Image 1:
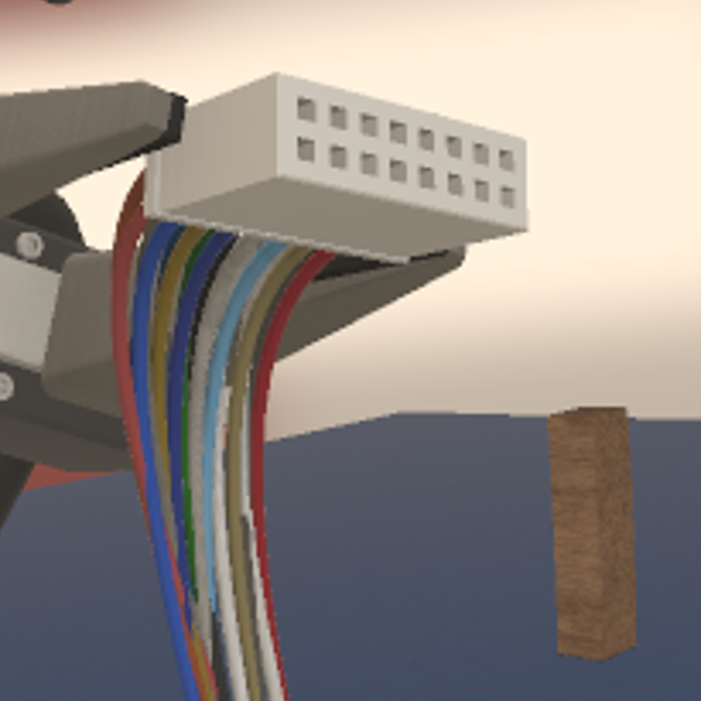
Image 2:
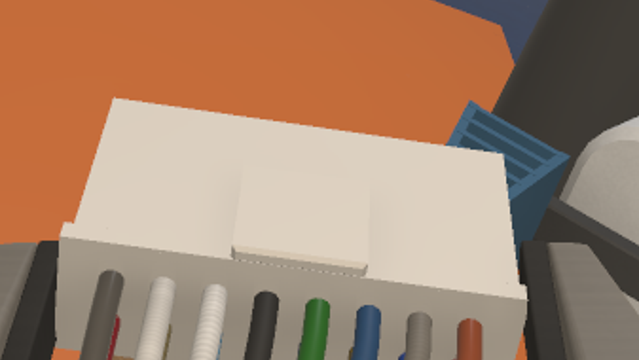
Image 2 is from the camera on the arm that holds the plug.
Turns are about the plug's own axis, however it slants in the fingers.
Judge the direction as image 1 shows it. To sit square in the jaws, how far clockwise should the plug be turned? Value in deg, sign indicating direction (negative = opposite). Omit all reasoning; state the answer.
9
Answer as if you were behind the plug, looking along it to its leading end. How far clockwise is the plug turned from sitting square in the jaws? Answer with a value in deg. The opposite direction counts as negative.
9
